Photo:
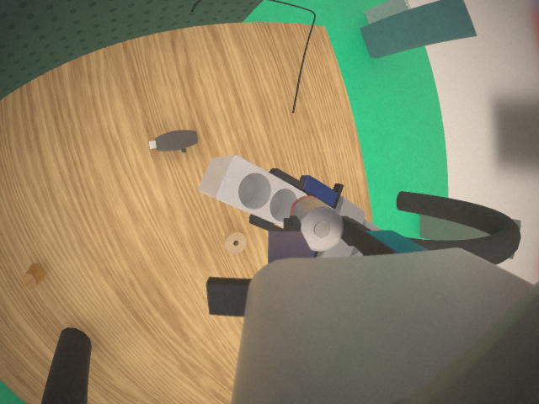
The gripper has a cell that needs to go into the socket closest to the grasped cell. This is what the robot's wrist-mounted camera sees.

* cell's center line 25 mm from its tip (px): [312, 218]

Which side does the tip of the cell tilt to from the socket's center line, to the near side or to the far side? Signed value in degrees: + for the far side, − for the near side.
+29.7

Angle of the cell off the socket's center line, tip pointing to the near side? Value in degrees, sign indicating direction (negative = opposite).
-29.7
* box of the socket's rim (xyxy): [269, 188, 297, 221]

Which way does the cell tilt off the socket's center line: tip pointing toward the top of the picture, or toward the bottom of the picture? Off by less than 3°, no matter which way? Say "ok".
up

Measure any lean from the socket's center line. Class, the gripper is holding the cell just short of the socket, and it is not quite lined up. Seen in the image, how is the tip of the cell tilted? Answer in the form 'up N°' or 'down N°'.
up 7.9°
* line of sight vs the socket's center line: 36.0°
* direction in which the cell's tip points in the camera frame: [0.00, -0.14, 0.99]
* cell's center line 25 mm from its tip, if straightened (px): [325, 217]

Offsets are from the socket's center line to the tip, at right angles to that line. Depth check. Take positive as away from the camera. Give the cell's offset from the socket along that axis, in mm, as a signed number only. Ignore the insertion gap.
+3.8
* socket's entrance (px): [284, 205]
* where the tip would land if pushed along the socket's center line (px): [286, 207]
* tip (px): [307, 212]
